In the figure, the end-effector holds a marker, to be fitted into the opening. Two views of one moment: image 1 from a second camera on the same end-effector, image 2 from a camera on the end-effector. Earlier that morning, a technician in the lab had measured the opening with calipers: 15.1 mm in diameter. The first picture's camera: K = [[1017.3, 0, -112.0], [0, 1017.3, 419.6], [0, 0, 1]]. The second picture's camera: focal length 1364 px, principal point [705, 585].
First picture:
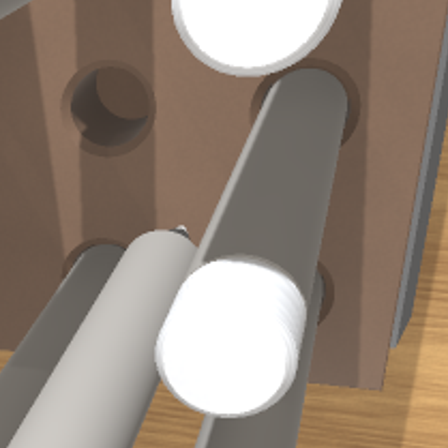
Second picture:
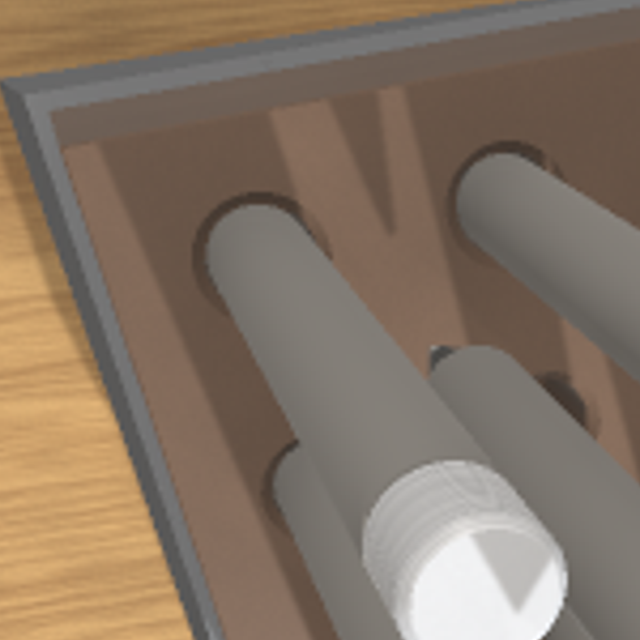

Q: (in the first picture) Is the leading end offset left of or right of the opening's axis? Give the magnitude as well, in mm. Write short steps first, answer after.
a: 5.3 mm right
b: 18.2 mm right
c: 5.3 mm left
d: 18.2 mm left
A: Leading end at [182, 229], opening at [107, 109]
Gap along the axis ≈ 7.9 mm
Pushed straight in, it lands at [189, 215]
Its miss has a component of 95.7 px right
Scale that way ≈ 5.27 px/mm
Offset = 95.7 / 5.27 = 18.2 mm
Answer: b
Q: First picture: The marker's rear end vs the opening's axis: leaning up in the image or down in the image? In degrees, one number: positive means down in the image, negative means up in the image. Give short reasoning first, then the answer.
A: Leading end at [182, 229]
50 mm back along its center line: [123, 344]
If it were straight, that would be at [123, 344]
The difference has a component of 0.0 px up in the image
At about 5.97 px/mm, that's 0.0 / 5.97 = 0.0 mm
Its rear end leans asin(0.0 / 50) = 0° that way
Answer: 0
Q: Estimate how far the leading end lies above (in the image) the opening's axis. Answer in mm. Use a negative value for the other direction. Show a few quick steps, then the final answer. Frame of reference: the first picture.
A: Leading end at [182, 229], opening at [107, 109]
Gap along the axis ≈ 7.9 mm
Pushed straight in, it lands at [189, 215]
Its miss has a component of 94.4 px down in the image
Scale that way ≈ 5.16 px/mm
Offset = 94.4 / 5.16 = 18.3 mm
Answer: -18.3
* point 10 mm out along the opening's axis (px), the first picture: [94, 123]
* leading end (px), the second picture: [434, 349]
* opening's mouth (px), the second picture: [546, 427]
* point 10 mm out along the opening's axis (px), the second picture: [568, 451]
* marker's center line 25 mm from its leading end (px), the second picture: [488, 411]
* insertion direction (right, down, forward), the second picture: [-0.43, -0.45, 0.78]
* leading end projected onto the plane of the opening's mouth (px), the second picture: [419, 332]
